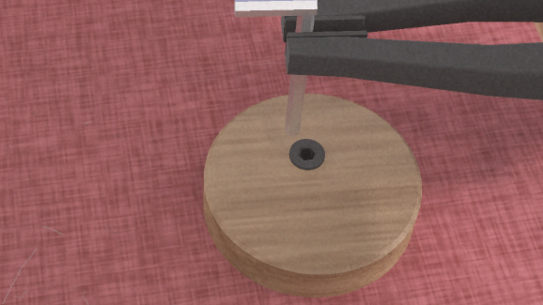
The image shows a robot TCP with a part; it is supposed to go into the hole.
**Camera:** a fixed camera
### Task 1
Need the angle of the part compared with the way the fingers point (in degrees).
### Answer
90
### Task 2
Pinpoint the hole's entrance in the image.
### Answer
x=307, y=153
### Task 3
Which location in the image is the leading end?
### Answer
x=292, y=130
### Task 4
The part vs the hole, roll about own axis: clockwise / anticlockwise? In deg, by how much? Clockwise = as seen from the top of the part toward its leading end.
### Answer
2° clockwise
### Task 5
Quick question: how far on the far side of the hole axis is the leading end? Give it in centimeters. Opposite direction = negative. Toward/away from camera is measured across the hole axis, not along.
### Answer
-0.65
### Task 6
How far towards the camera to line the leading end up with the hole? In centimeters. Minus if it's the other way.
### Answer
-0.65
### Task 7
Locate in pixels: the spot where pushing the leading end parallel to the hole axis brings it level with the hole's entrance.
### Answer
x=288, y=164
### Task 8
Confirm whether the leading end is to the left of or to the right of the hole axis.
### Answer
Left
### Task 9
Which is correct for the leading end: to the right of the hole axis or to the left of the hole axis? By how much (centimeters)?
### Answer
0.69 cm left
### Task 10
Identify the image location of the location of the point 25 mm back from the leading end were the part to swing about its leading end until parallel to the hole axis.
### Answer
x=297, y=88
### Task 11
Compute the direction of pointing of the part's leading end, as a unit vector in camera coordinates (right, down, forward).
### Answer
[-0.06, 0.60, 0.80]
